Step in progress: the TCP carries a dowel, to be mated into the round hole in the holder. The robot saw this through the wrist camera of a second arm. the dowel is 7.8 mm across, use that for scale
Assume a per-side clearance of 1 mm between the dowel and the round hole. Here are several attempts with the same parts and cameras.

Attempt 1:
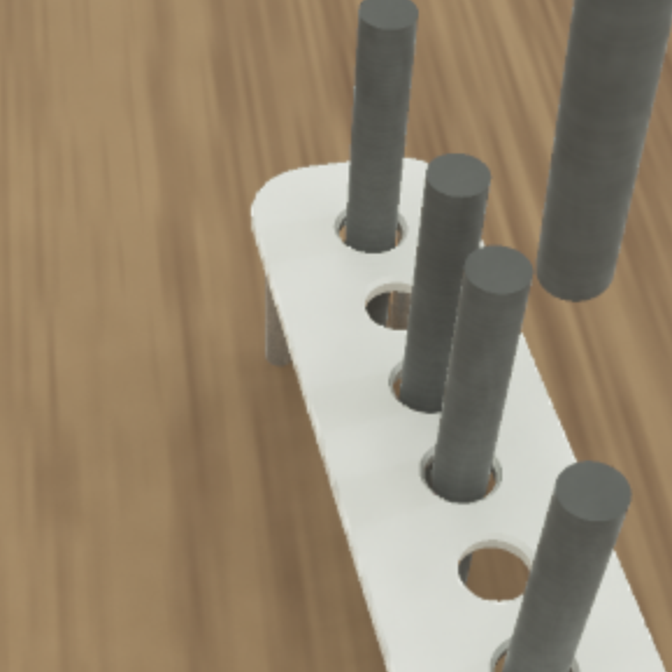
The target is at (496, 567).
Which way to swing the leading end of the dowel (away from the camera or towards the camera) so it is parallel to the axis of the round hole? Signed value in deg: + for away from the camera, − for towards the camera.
-11.7
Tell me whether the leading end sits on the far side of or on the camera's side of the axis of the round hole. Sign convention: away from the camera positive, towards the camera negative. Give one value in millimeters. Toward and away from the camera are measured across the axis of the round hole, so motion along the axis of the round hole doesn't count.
2.1
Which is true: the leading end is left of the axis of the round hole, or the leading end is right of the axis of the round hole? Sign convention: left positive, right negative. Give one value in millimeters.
-0.5
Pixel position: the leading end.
(574, 268)

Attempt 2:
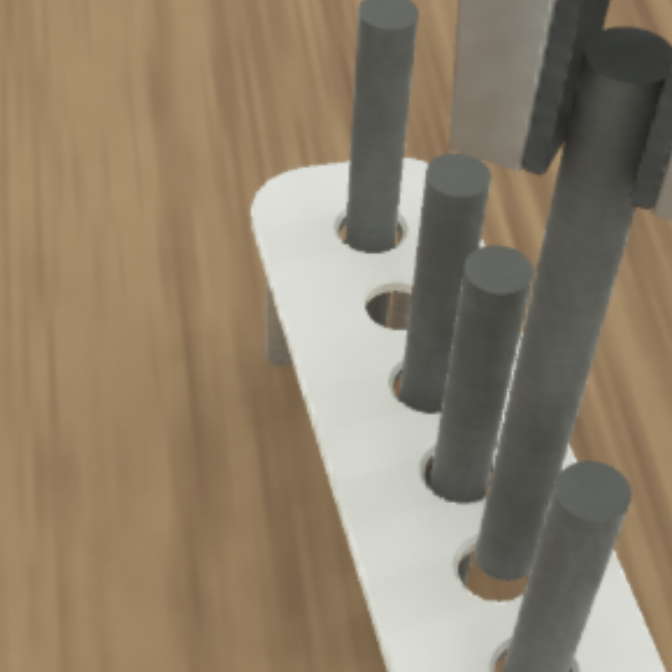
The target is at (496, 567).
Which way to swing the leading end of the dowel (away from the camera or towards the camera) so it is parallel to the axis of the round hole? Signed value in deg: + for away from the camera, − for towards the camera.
0.1
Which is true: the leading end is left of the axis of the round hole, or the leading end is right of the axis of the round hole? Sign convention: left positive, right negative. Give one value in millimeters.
-0.7
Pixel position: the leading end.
(505, 555)

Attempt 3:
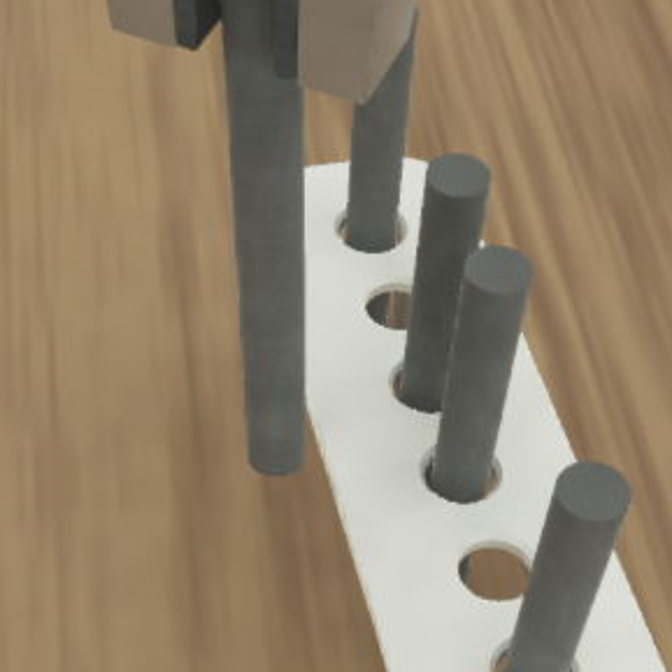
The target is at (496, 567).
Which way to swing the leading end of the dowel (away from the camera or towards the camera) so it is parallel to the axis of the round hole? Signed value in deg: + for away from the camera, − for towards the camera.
0.6
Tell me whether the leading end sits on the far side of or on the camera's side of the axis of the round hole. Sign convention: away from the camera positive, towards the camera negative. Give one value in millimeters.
12.2
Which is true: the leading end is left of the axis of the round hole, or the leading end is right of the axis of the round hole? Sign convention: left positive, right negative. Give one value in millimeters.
30.2
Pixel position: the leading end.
(276, 454)

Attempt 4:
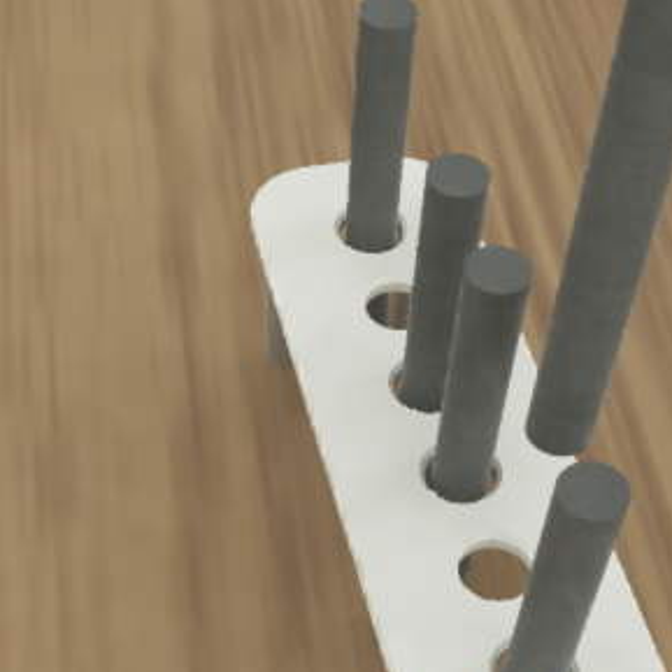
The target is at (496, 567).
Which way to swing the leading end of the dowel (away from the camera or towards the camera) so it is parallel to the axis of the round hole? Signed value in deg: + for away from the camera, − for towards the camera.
0.0
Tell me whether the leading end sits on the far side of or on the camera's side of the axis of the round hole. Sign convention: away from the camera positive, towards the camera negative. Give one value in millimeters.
2.0
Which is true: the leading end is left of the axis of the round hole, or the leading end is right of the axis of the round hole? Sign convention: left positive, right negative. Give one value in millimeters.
-3.2
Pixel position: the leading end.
(558, 430)

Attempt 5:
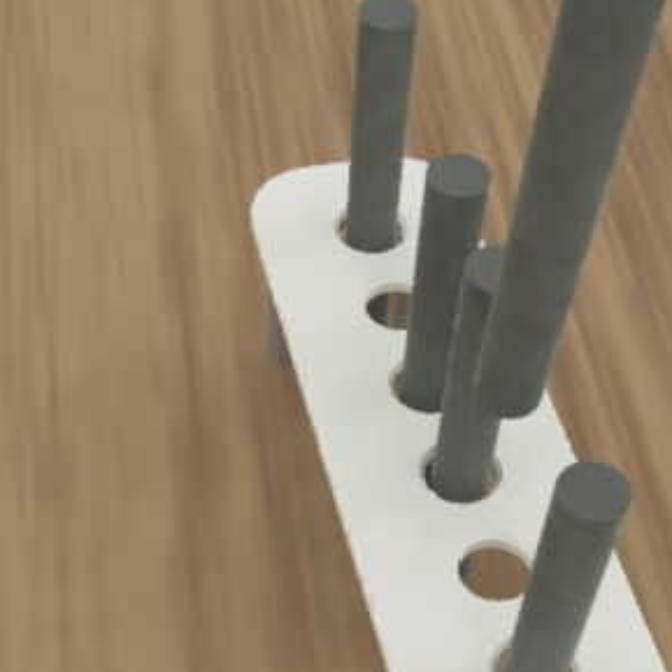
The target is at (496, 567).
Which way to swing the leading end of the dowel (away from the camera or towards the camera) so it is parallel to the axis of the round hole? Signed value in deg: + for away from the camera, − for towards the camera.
-7.6
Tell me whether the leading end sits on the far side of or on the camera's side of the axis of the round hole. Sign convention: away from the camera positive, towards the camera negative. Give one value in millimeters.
1.2
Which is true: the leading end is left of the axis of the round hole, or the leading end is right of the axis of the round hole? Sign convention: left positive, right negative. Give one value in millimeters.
3.4
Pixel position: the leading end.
(507, 389)

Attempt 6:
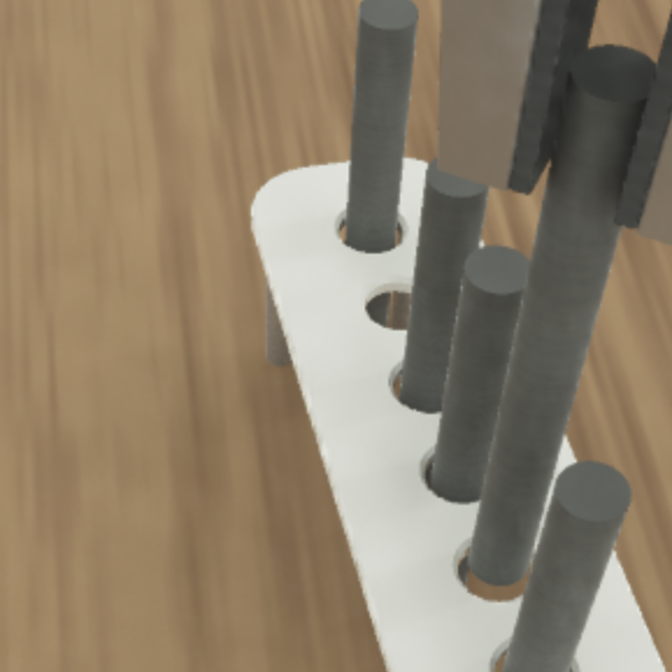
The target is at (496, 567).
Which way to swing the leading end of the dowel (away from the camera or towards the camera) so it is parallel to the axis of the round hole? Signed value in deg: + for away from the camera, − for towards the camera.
-0.2
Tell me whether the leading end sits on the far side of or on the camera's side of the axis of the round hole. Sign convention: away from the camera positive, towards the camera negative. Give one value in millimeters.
0.5
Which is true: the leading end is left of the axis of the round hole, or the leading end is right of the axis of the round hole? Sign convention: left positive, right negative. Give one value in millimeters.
-0.1
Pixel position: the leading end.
(498, 561)
